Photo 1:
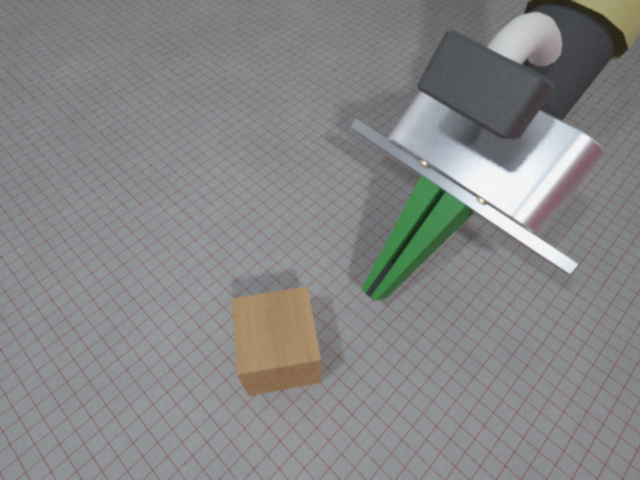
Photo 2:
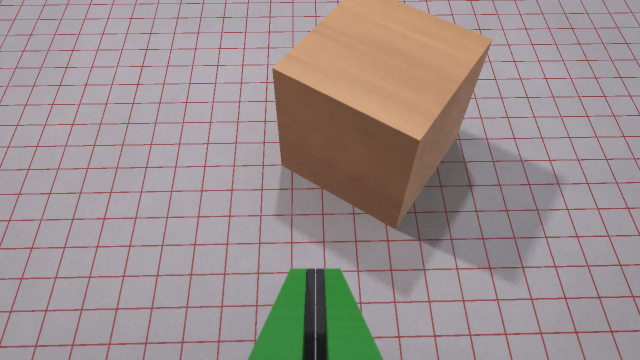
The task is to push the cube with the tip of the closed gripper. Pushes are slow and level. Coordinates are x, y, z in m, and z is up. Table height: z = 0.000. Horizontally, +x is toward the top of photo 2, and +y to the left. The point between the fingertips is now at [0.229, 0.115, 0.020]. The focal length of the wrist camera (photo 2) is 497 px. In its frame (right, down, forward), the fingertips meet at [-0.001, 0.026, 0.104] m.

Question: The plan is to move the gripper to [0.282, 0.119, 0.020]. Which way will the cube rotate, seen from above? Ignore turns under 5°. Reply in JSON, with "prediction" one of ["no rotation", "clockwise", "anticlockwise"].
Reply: {"prediction": "clockwise"}

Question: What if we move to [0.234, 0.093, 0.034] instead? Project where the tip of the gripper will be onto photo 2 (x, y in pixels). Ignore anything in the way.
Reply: [431, 257]

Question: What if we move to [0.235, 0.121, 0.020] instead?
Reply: [287, 280]

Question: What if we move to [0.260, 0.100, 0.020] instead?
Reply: [376, 185]

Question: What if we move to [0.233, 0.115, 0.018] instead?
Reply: [315, 292]

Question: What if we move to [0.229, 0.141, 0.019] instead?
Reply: [190, 306]

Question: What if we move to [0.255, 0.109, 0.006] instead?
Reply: [335, 227]

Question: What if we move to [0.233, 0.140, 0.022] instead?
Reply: [192, 284]
